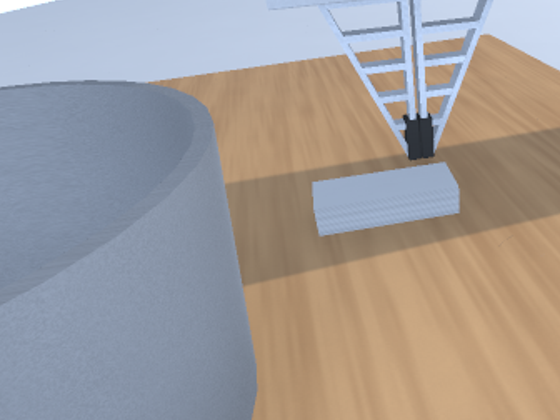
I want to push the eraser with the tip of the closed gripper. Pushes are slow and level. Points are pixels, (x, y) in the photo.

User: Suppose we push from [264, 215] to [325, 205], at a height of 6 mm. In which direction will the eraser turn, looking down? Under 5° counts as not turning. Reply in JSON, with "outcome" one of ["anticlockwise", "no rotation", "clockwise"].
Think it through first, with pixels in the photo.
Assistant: In the photo, it goes mostly right.
The center of mass is at [385, 197].
The push's line passes through the center of mass.
Pushing right, through the center of mass, slides it with almost no turn.
Answer: {"outcome": "no rotation"}
